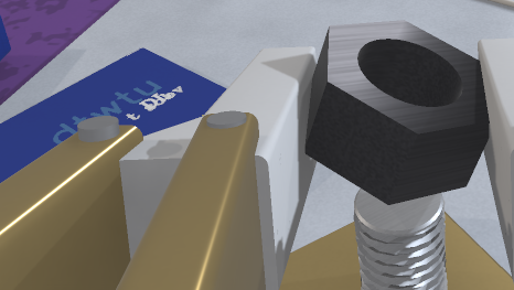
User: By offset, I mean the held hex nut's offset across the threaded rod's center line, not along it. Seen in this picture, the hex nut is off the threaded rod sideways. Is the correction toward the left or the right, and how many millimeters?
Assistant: Toward the right, 1.7 mm
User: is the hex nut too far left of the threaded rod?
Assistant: yes
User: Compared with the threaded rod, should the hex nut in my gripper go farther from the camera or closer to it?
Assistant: It should go farther from the camera.
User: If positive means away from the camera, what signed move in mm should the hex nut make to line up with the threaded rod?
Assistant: +3.9 mm
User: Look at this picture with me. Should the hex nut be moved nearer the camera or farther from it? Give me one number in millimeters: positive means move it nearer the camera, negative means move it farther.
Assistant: -3.9 mm
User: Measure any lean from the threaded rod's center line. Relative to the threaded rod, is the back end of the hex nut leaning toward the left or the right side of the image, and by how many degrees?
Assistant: Toward the right side, 21 degrees
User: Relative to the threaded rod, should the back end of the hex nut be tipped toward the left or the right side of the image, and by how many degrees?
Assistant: Toward the left side, 21 degrees
